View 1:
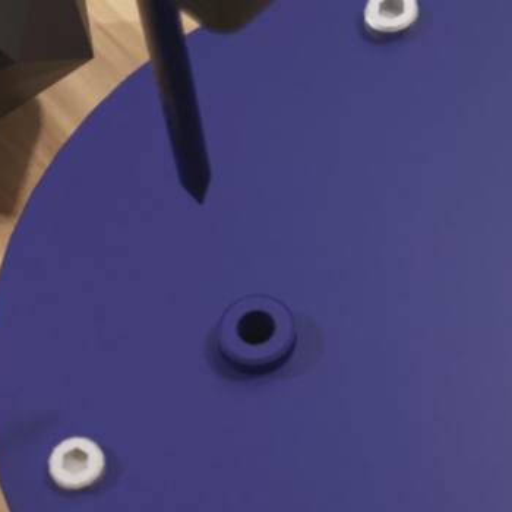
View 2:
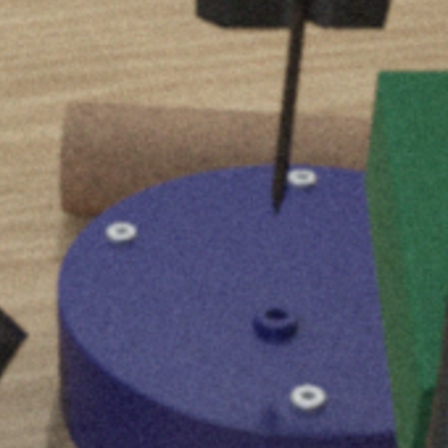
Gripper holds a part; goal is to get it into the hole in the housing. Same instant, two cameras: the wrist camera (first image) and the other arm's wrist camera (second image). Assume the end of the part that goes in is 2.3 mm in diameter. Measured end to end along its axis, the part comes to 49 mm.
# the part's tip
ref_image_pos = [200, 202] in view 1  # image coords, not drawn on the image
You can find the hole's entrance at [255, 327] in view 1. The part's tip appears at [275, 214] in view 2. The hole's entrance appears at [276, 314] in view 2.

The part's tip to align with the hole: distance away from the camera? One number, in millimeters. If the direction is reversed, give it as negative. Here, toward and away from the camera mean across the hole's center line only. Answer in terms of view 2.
2.8

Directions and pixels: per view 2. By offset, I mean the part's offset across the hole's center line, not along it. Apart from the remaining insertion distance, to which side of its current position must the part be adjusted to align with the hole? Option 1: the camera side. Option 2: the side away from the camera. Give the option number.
2

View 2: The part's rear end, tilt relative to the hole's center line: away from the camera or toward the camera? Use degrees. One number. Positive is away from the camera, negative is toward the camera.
-2

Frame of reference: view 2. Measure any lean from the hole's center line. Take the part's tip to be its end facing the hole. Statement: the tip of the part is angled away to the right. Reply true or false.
false

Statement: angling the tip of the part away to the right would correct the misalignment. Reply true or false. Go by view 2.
true

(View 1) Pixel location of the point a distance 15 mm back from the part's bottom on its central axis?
[172, 72]

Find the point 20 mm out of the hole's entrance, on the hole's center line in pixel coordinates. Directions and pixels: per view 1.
[239, 197]

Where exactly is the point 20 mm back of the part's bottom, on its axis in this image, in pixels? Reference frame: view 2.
[289, 97]

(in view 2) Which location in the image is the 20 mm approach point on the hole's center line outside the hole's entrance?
[282, 205]

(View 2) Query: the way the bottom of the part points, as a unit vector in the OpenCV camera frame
[-0.06, 0.84, 0.54]

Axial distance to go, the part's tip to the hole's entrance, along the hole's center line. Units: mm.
19.9 mm

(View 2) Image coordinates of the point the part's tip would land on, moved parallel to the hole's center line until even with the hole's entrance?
[270, 324]

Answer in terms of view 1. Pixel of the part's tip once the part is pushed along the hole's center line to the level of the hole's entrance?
[224, 330]

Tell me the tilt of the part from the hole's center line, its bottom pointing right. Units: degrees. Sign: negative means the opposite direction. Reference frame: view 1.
1

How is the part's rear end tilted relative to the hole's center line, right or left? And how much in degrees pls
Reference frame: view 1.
left, 1°

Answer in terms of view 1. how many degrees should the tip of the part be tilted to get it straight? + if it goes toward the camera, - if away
+3°

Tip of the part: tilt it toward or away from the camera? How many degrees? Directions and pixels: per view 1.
Toward, 3°
